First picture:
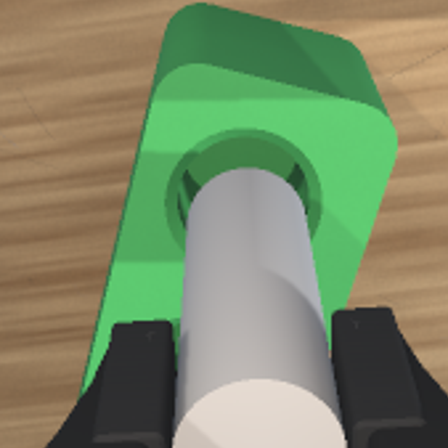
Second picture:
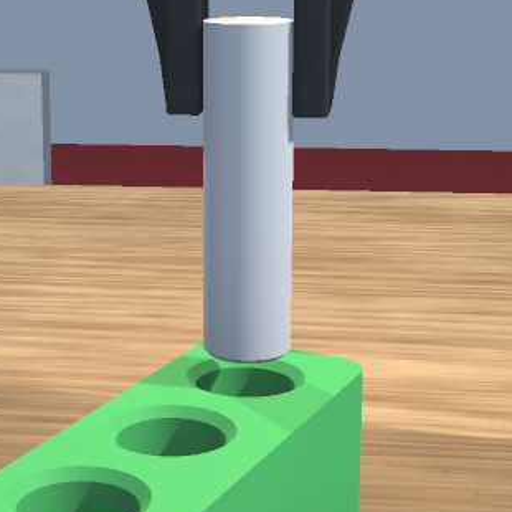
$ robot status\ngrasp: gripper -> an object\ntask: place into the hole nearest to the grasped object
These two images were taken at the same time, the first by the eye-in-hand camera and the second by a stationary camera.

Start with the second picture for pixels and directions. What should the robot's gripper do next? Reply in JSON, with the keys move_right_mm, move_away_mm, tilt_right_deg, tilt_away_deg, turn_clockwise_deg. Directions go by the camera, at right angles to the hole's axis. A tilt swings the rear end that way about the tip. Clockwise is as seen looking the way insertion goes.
{"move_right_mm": -0.2, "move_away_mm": 0.8, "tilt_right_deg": 0, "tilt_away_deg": 0, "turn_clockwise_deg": 0}
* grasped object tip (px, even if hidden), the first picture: (246, 222)
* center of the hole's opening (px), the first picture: (243, 205)
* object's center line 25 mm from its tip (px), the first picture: (249, 286)
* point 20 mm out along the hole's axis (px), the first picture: (246, 251)
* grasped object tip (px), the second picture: (246, 350)
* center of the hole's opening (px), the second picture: (245, 375)
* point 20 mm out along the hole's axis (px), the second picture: (246, 286)
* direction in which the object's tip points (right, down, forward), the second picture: [0.01, 0.98, 0.19]
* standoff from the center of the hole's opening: 6 mm
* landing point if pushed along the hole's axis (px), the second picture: (246, 377)
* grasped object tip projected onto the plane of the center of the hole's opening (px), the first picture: (245, 209)
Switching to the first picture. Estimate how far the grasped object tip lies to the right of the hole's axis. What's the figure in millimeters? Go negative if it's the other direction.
0
